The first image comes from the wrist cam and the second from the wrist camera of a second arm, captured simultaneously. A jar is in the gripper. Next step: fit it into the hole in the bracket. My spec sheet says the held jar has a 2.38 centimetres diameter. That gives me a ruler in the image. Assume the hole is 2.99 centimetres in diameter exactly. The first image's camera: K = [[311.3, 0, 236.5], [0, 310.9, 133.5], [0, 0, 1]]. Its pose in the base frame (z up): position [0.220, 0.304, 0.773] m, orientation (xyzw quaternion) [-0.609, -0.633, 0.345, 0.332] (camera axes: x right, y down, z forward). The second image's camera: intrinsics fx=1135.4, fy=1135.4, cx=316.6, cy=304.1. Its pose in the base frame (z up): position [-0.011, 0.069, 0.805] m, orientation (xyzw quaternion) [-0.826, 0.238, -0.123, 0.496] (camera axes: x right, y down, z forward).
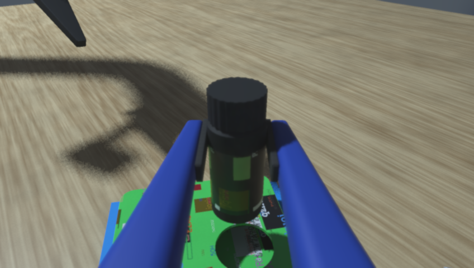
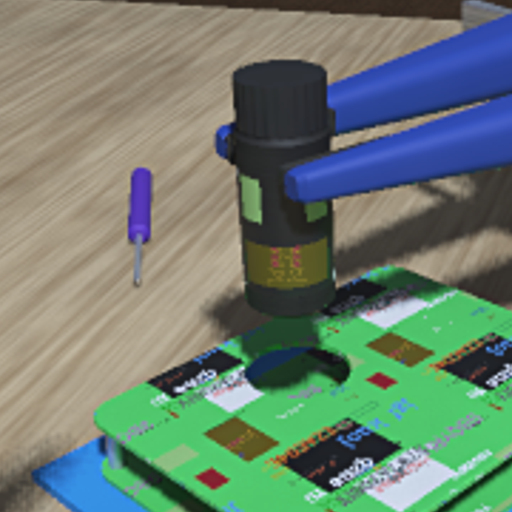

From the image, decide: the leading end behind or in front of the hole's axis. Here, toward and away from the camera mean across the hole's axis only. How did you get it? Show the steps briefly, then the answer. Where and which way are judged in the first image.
The first image: leading end at (237, 207), hole at (244, 245)
The second image: leading end at (290, 300), hole at (297, 368)
Let g be the gap along the axis, d the offset away from the first image's camera, and s the offset to the right in the first image
s ≈ -3.9 mm
In the first image it looks 17.2 mm out along the axis: 0.61 g + 0.79 d + 0.02 s = 17.2
In the second image it looks 17.9 mm out along the axis: 0.85 g - 0.26 d + 0.46 s = 17.9
Solving: g = 24.2 mm, d = 3.2 mm
Final answer: Behind
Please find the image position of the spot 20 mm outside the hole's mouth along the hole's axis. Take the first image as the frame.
(245, 218)
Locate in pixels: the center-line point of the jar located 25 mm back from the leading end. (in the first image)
(237, 166)
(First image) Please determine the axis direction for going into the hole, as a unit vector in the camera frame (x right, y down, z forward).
[0.00, 0.84, 0.54]
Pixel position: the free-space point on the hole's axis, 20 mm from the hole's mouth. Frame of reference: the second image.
(294, 305)
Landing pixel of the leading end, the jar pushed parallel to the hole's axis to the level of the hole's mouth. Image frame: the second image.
(294, 378)
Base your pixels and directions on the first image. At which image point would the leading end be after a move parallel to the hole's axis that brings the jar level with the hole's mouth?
(237, 240)
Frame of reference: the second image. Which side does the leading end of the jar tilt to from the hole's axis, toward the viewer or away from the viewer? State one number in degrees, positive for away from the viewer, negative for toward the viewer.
0
